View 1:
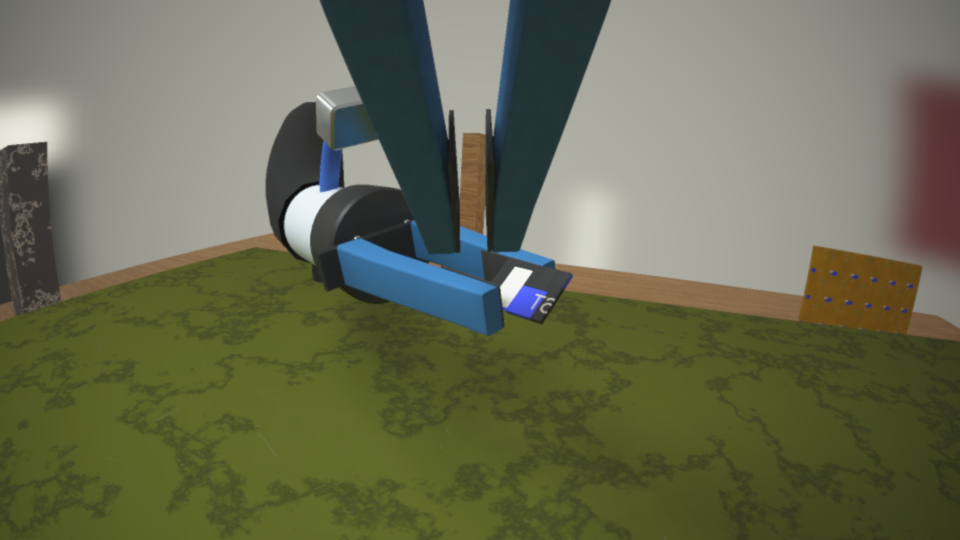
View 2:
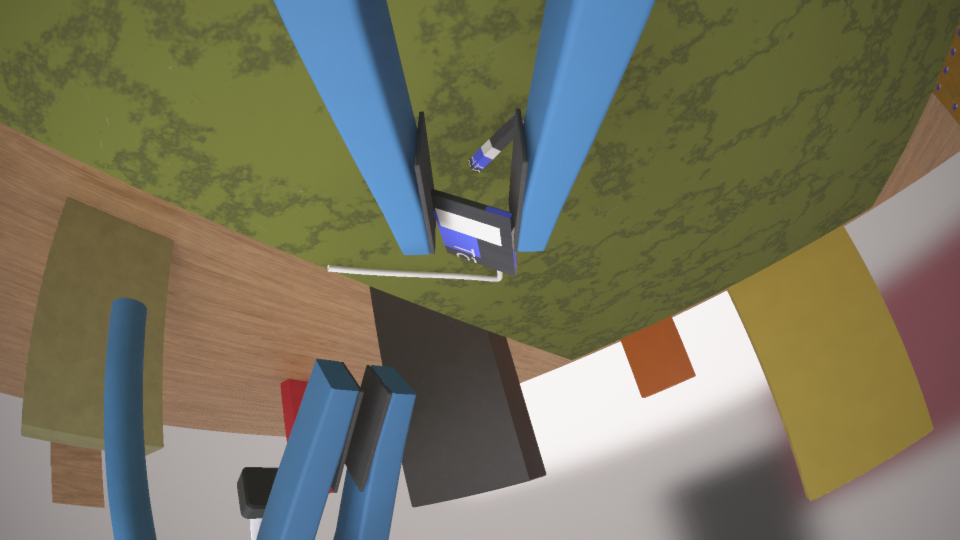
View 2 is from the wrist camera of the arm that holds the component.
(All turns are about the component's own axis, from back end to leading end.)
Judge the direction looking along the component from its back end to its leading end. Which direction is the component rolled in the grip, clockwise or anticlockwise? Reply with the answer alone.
Clockwise
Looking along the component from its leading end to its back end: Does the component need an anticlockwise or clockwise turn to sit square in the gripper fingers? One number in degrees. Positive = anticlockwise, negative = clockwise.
-27
